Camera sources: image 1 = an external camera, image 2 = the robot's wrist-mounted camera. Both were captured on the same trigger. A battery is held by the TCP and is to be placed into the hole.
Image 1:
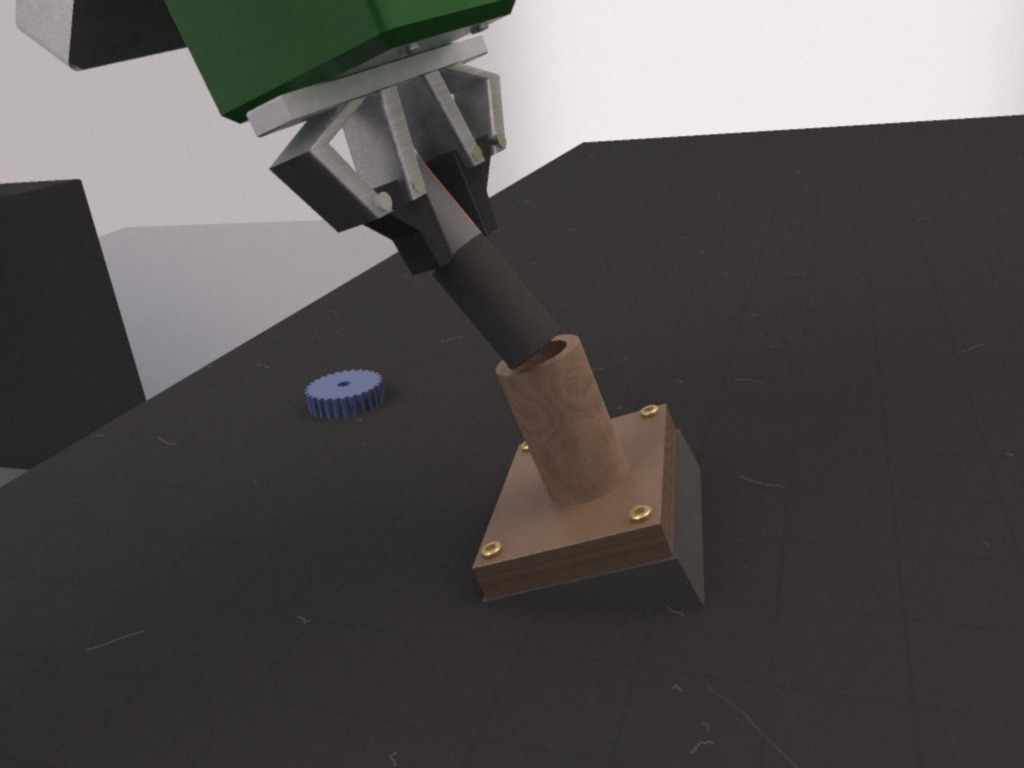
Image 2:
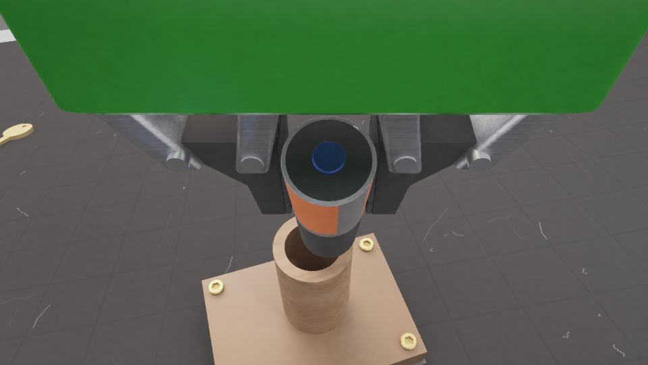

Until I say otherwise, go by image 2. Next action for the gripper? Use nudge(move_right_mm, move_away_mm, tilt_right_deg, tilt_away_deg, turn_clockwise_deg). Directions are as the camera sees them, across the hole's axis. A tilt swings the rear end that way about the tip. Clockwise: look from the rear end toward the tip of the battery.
nudge(-5.3, -3.7, 1, 21, 0)
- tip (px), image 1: [536, 350]
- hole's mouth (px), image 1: [537, 354]
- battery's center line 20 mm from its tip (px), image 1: [491, 296]
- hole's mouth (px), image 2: [312, 245]
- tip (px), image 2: [328, 230]
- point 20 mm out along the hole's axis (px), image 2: [310, 209]
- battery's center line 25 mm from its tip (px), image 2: [328, 211]
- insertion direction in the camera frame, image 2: [0.00, 0.62, 0.78]
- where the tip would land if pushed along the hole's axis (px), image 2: [328, 235]
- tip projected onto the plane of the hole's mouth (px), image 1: [540, 360]

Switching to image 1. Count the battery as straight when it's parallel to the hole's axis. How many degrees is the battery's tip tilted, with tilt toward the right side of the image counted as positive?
17.5°

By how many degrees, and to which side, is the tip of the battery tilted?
17.5° to the right
